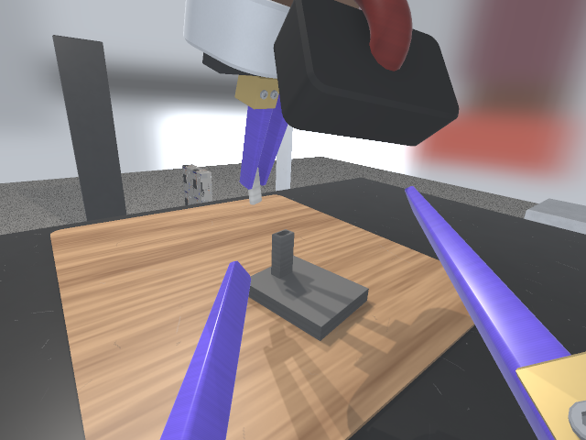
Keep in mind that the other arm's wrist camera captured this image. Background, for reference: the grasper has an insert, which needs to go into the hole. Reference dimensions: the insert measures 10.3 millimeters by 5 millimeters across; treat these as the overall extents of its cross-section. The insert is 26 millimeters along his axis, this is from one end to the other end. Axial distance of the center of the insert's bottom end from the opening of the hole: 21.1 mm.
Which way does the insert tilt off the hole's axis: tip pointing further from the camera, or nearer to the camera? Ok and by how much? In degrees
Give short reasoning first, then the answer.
If it were straight, the insert would be seen about 73° from end-on
It's seen about 66° from end-on
Its top leans 73 - 66 = 7° nearer to the camera, so its tip points further from the camera
=> Further, 7°
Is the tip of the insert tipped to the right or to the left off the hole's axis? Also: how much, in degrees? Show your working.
Tip at x=255, y=202
10 mm back along its center line: x=254, y=189
If it were straight, that would be at x=256, y=189
The difference has a component of 1.5 px to the left
At about 1.4 px/mm, that's 1.5 / 1.4 = 1.1 mm
Its top leans asin(1.1 / 10) = 6° that way, so its tip points to the right
=> Right, 6°
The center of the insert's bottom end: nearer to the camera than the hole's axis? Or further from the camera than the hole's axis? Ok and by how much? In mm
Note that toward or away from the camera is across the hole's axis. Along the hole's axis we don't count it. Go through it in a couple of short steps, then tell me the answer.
Tip at x=255, y=202, hole at x=283, y=233
Gap along the axis ≈ 21.1 mm
Pushed straight in, it lands at x=255, y=229
Its miss has a component of 3.3 px further from the camera
Scale that way ≈ 0.51 px/mm
Offset = 3.3 / 0.51 = 6.5 mm
=> Further, 6.5 mm
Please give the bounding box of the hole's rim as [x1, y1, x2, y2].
[276, 230, 289, 235]
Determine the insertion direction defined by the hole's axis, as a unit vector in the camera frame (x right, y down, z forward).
[-0.05, 0.94, 0.33]
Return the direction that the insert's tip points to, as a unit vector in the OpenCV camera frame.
[0.05, 0.89, 0.45]
